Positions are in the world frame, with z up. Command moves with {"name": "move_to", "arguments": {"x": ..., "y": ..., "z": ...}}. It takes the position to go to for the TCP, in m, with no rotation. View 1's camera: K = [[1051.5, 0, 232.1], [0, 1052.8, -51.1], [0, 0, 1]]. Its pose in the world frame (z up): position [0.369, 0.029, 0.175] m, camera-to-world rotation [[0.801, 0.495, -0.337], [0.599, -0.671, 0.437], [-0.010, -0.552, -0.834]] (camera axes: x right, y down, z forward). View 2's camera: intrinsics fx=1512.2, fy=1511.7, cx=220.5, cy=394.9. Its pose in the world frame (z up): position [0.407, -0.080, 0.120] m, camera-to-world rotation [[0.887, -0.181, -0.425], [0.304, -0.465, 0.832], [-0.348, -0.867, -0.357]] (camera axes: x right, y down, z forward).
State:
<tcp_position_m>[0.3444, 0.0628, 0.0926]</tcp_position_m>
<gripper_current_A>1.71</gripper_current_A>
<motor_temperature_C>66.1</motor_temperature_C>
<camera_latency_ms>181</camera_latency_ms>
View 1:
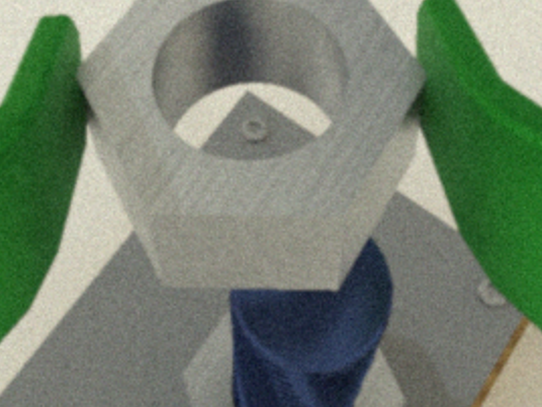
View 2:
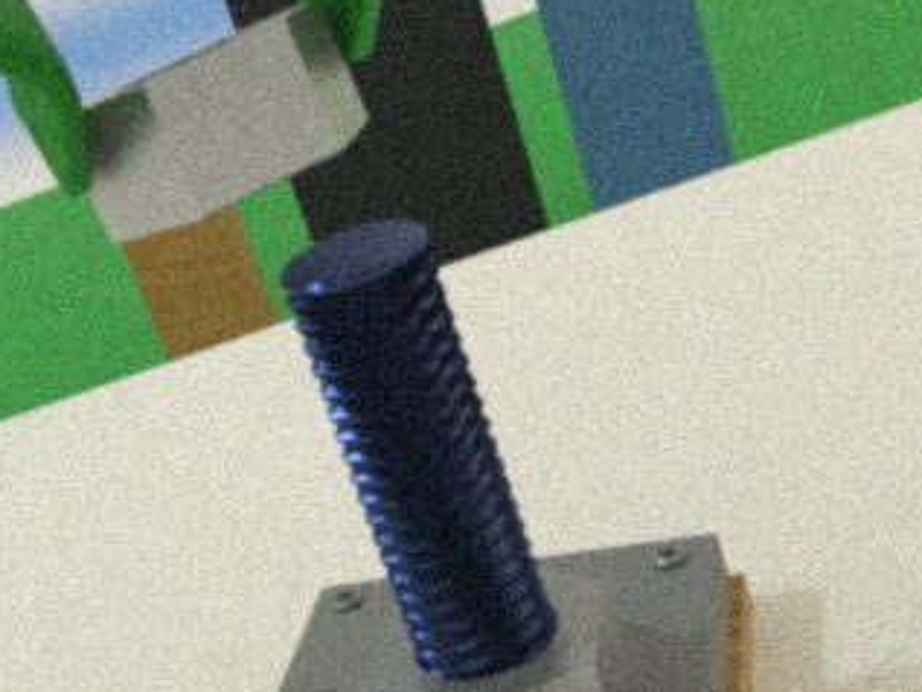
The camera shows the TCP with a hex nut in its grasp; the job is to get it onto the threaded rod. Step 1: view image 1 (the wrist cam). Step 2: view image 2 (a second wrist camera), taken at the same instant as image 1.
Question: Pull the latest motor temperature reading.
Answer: 66.1 C
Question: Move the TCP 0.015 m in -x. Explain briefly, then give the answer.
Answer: Now at [0.3444, 0.0628, 0.0926]
Move by [-0.0150, 0.0000, 0.0000]
x: 0.3444 - 0.0150 = 0.3294
y: 0.0628 + 0.0000 = 0.0628
z: 0.0926 + 0.0000 = 0.0926
So: {"name": "move_to", "arguments": {"x": 0.3294, "y": 0.0628, "z": 0.0926}}
